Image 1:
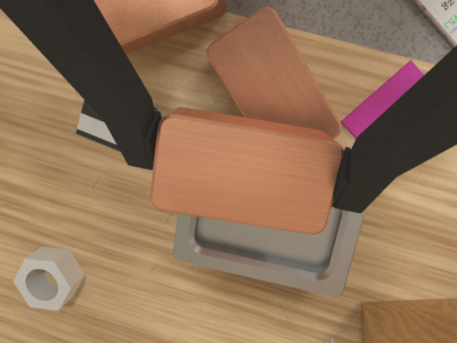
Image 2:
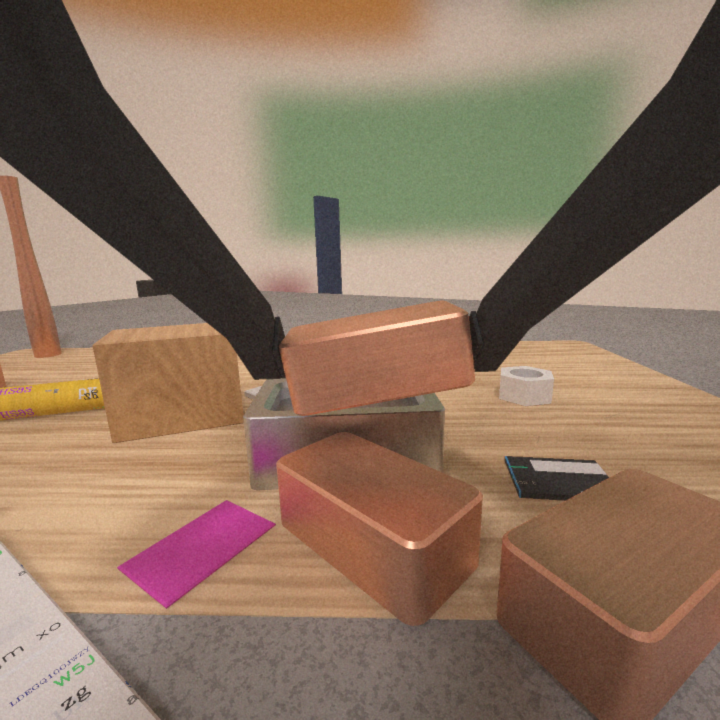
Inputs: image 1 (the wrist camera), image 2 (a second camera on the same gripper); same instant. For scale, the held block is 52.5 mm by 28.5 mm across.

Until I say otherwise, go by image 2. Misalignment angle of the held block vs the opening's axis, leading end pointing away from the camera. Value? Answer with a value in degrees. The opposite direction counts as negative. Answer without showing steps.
0
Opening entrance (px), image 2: (344, 392)
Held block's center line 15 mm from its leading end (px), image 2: (373, 339)
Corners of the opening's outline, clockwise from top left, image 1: (202, 176), (345, 206), (326, 278), (191, 247)
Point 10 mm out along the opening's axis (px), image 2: (343, 367)
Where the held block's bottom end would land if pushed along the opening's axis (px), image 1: (246, 154)
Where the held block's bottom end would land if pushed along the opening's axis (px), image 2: (381, 418)
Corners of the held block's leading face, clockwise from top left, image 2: (305, 386), (450, 360), (475, 385), (296, 417)
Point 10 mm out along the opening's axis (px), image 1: (263, 238)

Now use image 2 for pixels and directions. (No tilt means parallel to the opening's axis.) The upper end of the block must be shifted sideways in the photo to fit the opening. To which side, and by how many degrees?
Right, 9°

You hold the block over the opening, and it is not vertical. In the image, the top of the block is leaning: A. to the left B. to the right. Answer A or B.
A
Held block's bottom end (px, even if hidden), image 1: (243, 160)
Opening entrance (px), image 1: (265, 227)

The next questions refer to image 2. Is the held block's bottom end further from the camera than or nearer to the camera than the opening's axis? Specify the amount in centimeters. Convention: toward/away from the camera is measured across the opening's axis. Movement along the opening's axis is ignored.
2.60 cm nearer

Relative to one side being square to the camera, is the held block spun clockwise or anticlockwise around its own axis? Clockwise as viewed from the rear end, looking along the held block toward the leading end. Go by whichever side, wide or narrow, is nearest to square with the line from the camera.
Anticlockwise
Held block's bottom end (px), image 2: (381, 386)
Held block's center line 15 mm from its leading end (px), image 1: (244, 172)

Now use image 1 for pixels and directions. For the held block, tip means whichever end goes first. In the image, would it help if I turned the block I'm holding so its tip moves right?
Yes
